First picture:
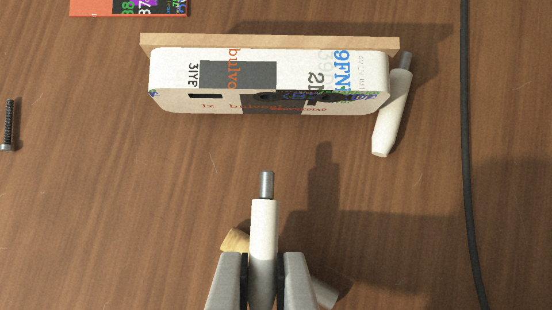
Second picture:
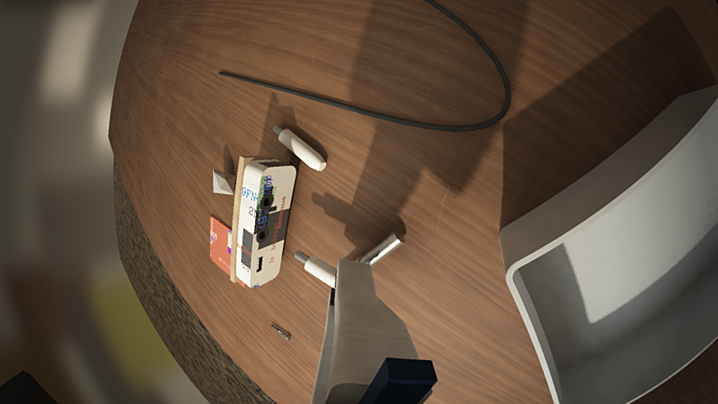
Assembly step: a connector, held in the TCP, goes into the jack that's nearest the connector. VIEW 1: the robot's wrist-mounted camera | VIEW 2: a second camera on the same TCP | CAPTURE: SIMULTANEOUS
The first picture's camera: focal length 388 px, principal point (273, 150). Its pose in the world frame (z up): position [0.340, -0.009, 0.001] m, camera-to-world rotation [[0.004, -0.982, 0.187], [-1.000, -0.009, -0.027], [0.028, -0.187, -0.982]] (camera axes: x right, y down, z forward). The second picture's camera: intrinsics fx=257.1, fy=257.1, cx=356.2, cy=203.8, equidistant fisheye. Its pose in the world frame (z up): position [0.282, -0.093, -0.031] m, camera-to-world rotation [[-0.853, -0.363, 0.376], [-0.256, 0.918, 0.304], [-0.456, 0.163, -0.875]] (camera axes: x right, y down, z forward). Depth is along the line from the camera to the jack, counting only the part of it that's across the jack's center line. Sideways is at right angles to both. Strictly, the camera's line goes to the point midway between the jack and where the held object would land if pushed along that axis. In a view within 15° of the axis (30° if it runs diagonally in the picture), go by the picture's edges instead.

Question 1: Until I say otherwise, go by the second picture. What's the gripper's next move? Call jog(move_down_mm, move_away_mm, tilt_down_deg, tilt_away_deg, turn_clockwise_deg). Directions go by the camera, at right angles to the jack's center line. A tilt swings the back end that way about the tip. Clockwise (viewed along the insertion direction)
jog(1.6, -2.1, -2, -1, 0)
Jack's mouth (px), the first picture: (268, 96)
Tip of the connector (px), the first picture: (267, 170)
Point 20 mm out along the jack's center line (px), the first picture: (267, 148)
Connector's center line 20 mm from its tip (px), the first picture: (264, 225)
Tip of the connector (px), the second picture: (296, 253)
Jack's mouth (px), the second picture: (262, 235)
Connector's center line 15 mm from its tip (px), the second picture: (315, 265)
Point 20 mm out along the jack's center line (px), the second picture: (284, 249)
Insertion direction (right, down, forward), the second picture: [-0.85, -0.36, 0.38]
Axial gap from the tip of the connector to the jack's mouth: 27.8 mm
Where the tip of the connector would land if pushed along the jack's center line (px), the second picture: (265, 234)
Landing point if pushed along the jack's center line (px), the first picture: (267, 99)
